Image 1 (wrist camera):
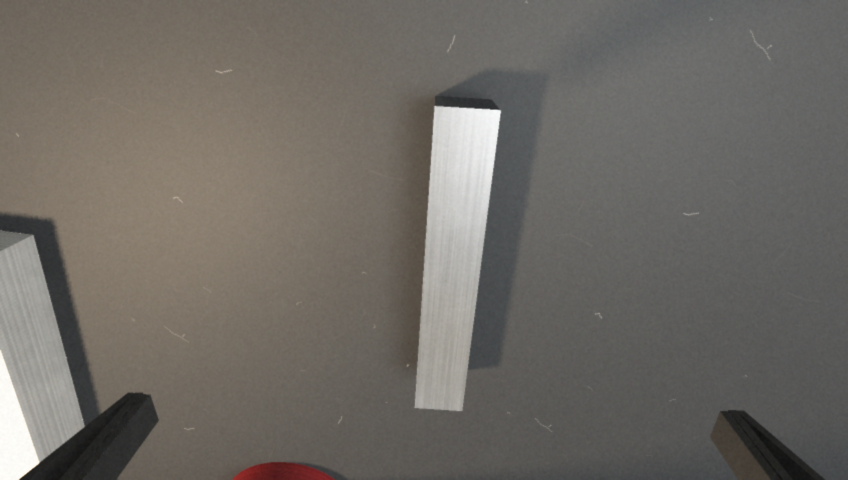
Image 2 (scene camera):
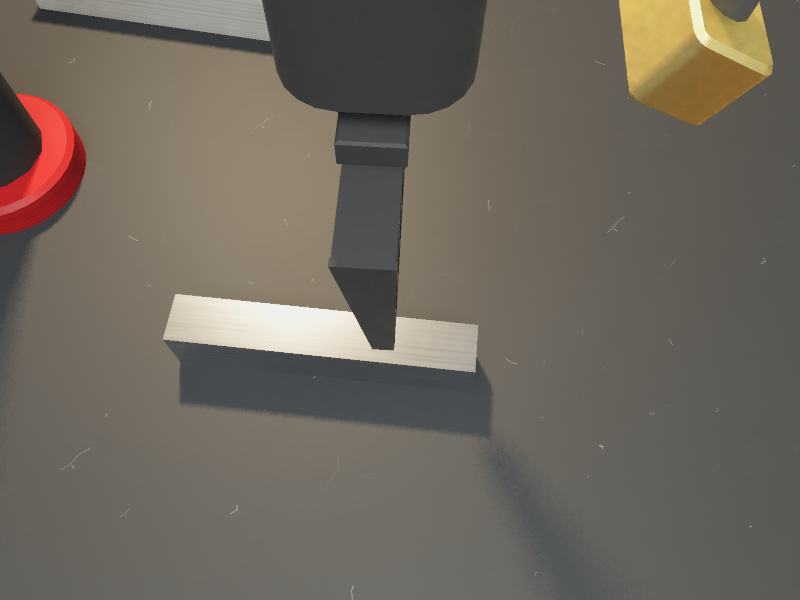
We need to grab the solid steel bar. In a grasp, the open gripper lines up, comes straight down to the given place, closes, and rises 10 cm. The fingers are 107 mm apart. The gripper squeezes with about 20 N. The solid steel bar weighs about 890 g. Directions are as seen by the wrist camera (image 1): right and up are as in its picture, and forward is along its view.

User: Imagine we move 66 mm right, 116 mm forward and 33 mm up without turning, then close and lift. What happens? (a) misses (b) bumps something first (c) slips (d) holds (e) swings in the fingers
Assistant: b

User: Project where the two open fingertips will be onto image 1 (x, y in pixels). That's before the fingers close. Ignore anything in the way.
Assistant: (454, 238) and (692, 243)

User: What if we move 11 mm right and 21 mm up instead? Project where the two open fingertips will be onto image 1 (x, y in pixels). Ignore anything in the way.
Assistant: (211, 298) and (770, 312)
